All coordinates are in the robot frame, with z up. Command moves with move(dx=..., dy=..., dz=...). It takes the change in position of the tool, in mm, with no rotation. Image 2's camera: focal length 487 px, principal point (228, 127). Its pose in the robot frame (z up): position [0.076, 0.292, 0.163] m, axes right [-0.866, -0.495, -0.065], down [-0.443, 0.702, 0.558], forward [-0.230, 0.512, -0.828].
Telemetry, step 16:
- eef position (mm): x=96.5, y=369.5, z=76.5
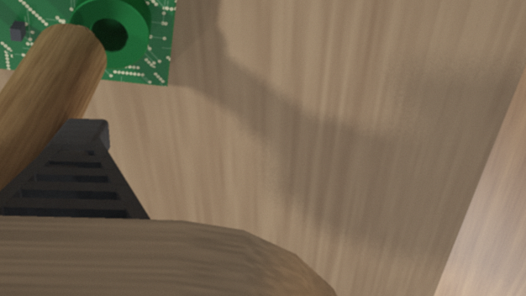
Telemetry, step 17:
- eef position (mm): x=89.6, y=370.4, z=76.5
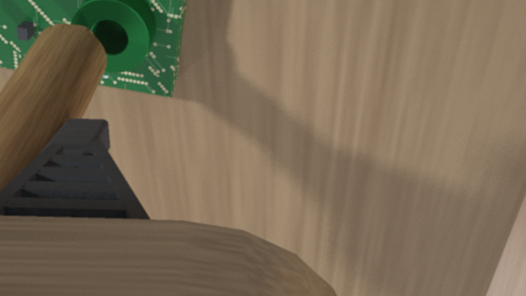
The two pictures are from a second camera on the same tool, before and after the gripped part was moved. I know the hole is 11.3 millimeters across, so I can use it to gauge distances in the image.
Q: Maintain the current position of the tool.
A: move(dx=0.0, dy=0.0, dz=0.0)
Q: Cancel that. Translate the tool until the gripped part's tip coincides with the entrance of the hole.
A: move(dx=-7.1, dy=-3.6, dz=-2.9)
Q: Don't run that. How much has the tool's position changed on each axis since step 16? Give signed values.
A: x=-6.9, y=0.9, z=0.0
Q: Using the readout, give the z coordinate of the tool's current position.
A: 76.5 mm
